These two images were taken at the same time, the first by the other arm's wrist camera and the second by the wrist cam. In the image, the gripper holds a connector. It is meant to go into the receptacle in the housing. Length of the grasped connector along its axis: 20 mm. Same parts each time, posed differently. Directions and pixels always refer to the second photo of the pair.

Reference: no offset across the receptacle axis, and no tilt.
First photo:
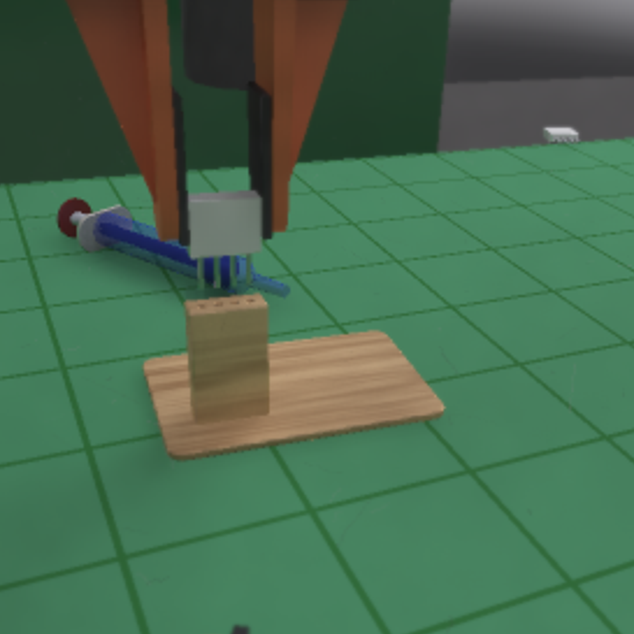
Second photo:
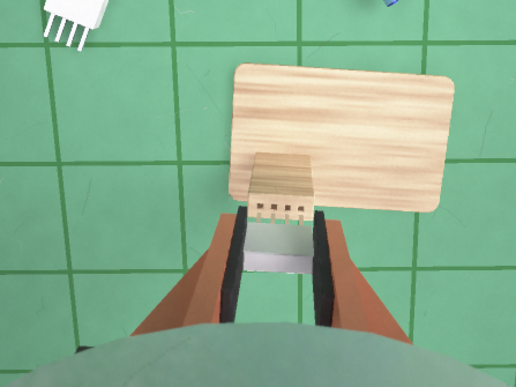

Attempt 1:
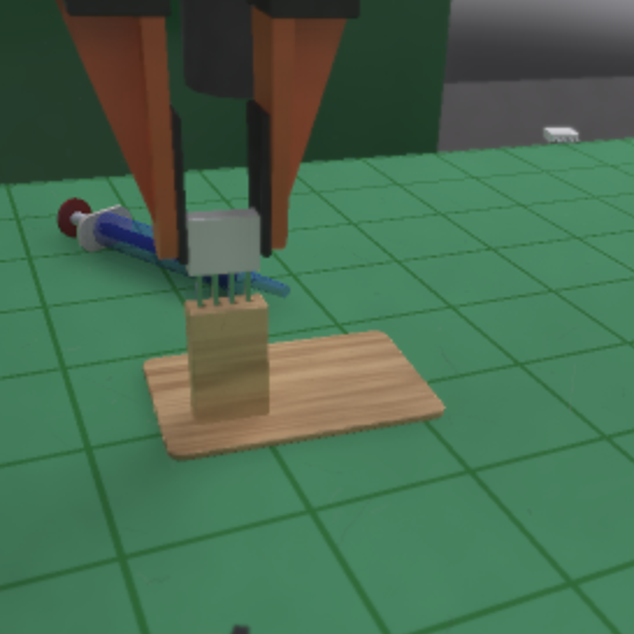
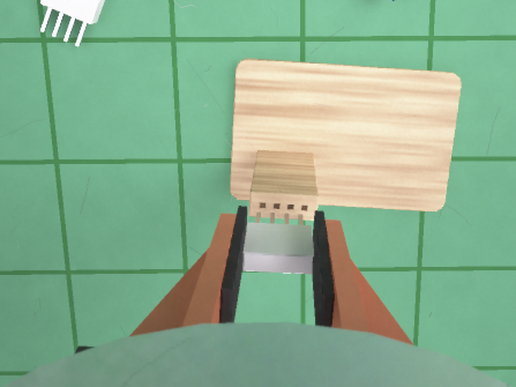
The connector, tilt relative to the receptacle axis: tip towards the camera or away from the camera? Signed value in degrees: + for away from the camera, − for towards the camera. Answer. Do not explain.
0
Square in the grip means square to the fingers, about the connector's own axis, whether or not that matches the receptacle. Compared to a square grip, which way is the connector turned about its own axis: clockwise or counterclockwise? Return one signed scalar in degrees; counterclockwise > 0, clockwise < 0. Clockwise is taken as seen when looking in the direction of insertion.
0
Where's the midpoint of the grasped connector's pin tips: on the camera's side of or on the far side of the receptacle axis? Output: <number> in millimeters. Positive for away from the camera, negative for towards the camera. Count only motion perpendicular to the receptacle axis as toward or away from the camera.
+1.7
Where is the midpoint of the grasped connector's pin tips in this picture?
(279, 214)

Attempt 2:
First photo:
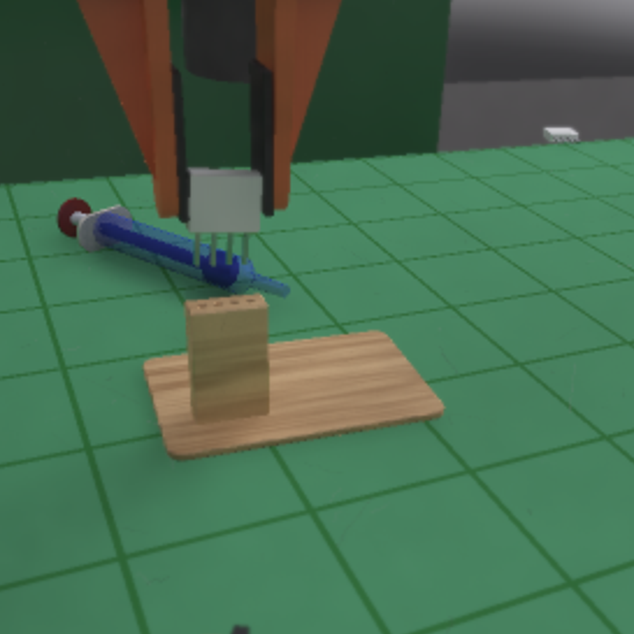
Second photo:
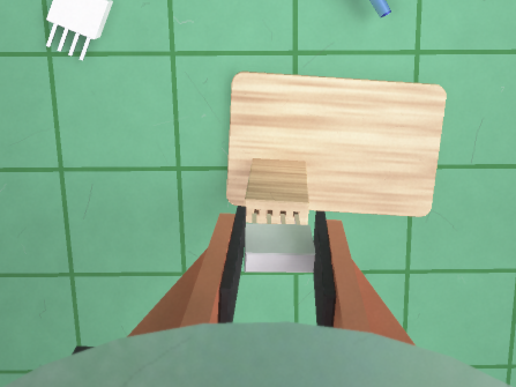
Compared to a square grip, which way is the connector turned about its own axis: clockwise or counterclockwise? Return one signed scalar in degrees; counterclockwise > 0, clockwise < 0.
0
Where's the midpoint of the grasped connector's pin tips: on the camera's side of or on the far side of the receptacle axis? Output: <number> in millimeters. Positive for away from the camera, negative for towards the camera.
-3.5
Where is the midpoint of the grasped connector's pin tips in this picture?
(275, 215)

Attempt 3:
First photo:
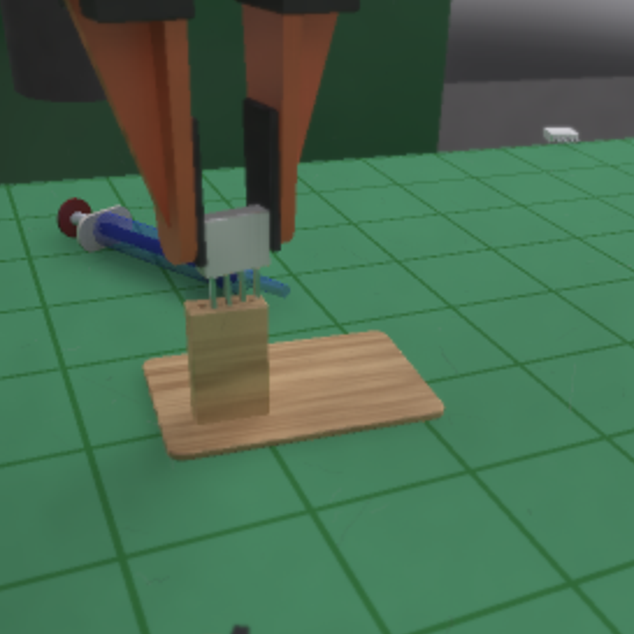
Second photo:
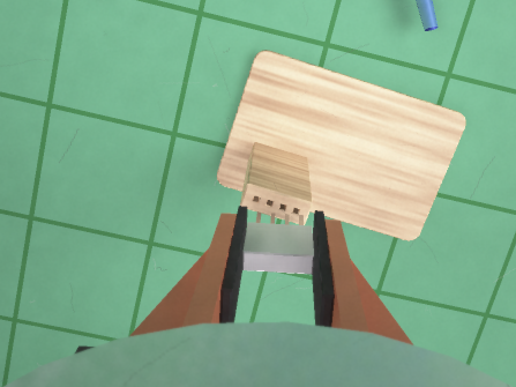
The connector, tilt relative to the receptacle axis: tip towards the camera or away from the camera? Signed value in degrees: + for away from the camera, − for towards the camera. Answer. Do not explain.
+1
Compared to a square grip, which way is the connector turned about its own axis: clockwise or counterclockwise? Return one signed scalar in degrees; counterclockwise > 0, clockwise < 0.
0
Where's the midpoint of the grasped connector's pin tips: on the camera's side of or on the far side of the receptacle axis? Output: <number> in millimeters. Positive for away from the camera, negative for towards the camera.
+2.3
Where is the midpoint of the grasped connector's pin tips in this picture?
(280, 215)
